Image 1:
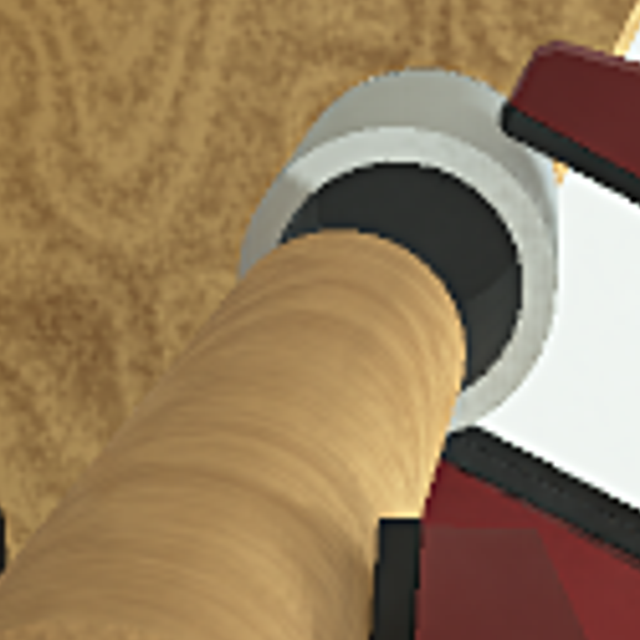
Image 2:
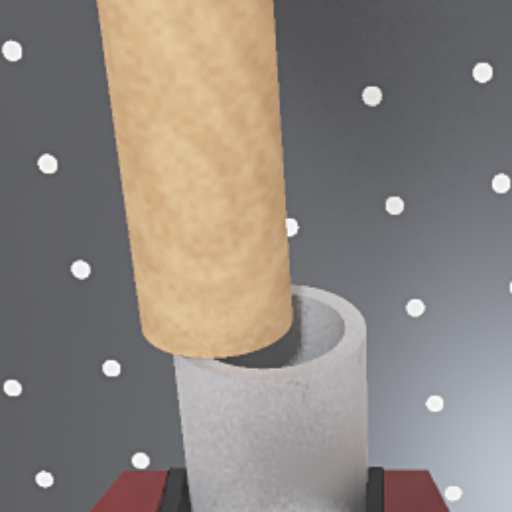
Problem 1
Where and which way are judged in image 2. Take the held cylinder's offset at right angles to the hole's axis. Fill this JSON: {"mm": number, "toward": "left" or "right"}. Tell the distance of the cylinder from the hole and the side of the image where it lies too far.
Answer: {"mm": 5.2, "toward": "left"}

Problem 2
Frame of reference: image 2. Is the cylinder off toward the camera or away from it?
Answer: away

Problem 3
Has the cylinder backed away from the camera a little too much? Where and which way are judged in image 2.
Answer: Yes

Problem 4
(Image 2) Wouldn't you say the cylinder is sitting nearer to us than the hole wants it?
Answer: No
